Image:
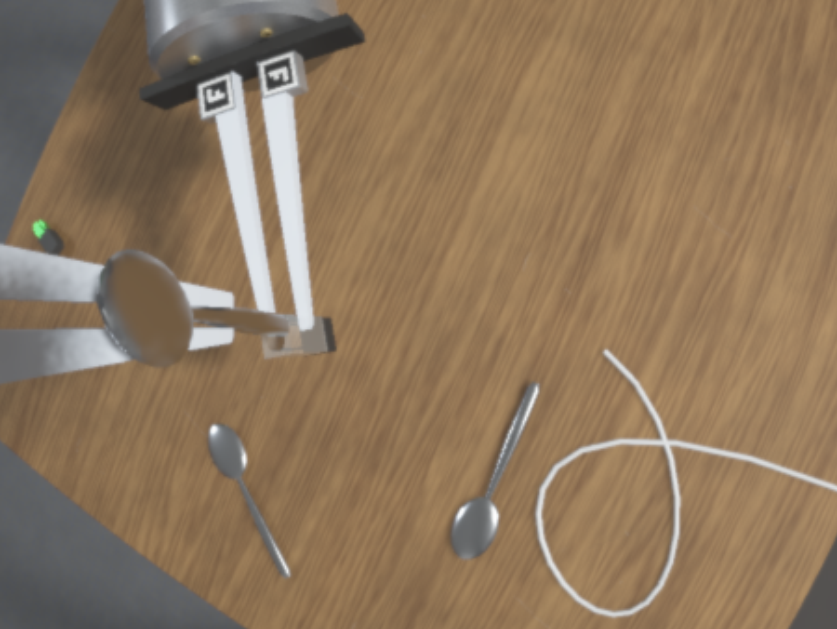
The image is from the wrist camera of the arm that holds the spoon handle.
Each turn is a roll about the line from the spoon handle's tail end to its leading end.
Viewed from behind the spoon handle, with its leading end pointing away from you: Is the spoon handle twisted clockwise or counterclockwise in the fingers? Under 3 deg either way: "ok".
Counterclockwise
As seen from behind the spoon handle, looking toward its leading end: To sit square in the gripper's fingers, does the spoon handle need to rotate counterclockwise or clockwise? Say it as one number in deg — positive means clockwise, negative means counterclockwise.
15
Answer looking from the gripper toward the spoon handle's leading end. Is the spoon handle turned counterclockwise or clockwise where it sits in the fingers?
Counterclockwise
